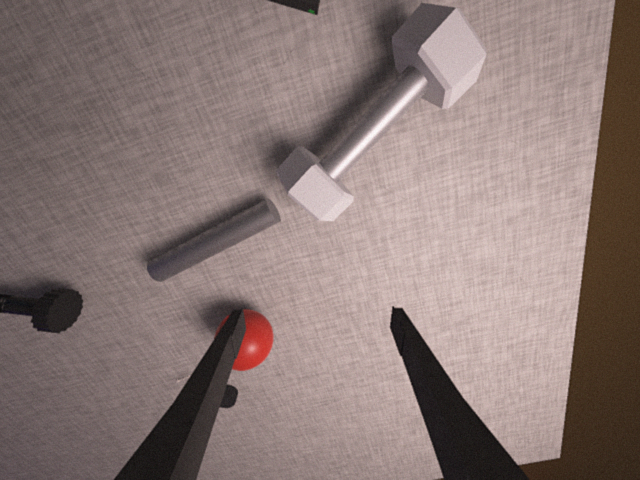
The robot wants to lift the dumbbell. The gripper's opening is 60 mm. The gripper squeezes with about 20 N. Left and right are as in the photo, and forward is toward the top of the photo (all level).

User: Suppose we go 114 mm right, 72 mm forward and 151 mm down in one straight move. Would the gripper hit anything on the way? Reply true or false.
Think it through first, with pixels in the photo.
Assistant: Path of the gripper's tip: (318, 317) to (455, 123)
Height above the table: 185 mm to 34 mm
Nothing is in the way.
Answer: false
